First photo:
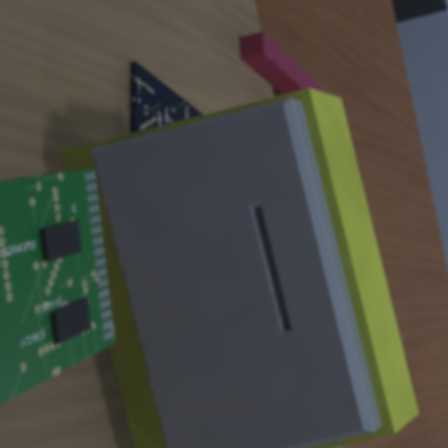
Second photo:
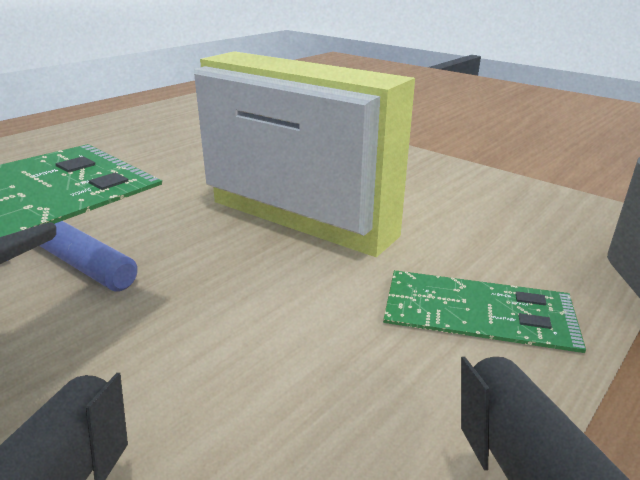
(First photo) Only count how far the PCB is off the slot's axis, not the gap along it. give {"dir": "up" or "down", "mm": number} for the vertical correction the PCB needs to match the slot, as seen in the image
{"dir": "down", "mm": 7.4}

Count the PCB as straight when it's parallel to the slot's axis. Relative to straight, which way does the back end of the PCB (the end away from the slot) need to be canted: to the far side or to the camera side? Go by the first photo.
Far side

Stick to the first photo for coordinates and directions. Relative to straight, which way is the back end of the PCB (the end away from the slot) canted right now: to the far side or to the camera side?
Camera side

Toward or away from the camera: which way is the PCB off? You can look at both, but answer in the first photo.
Away from the camera

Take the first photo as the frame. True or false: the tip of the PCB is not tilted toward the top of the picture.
False

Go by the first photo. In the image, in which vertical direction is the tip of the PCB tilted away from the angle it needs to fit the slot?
Up

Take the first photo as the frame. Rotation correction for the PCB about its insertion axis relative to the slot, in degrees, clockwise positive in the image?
-11.7

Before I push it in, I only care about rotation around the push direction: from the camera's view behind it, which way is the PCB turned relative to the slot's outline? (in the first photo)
Clockwise

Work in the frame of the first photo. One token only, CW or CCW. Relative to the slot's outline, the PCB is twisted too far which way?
CW
